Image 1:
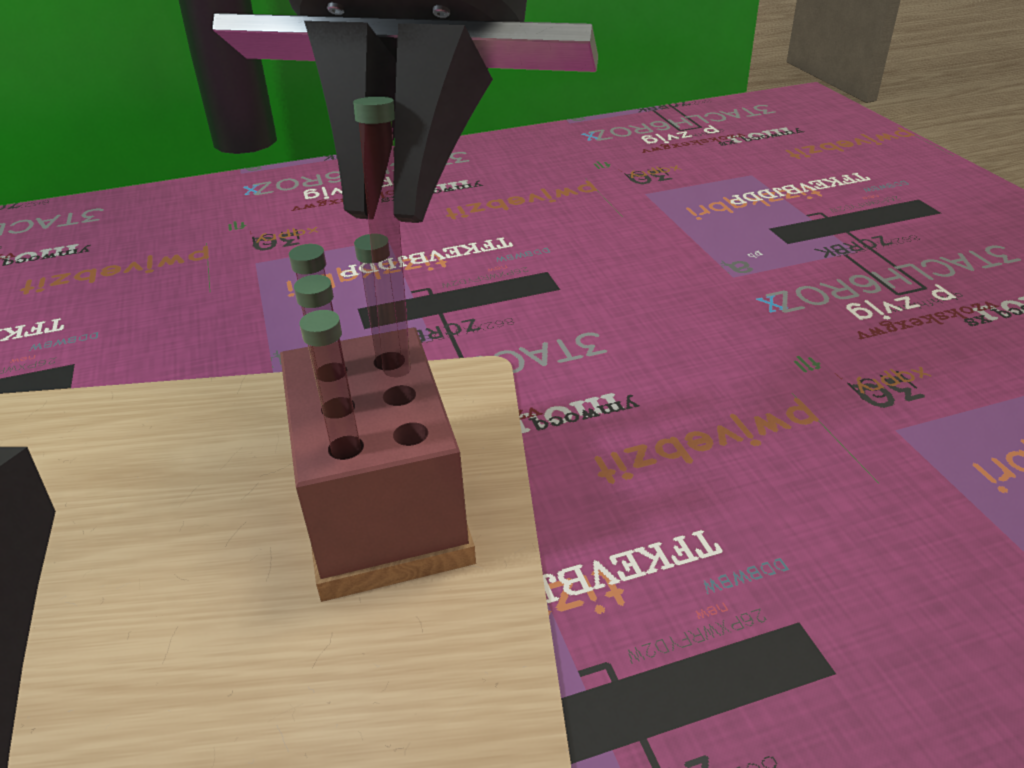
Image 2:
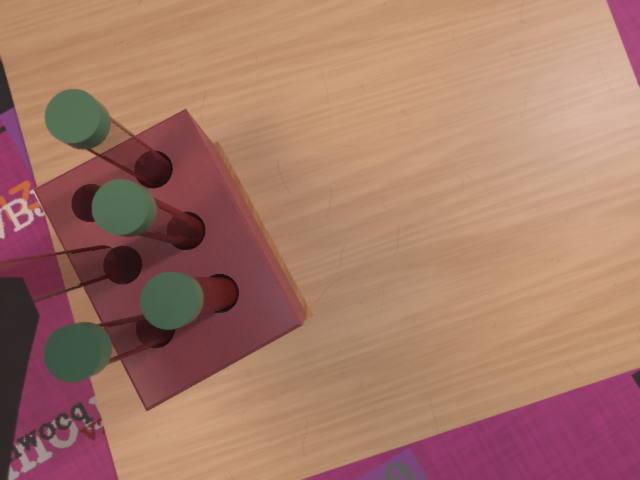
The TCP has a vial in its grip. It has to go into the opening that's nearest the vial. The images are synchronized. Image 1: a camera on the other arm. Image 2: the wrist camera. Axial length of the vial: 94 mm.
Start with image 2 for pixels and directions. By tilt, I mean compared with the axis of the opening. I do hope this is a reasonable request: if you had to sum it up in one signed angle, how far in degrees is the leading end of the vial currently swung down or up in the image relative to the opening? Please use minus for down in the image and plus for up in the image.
+8°

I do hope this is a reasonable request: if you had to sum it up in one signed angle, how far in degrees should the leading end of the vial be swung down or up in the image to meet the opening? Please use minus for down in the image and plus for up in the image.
-8°

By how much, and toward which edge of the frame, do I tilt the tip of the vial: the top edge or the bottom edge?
8° toward the bottom edge

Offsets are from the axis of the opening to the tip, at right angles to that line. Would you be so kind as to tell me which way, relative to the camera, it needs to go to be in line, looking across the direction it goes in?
Toward the camera

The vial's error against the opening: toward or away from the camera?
Away
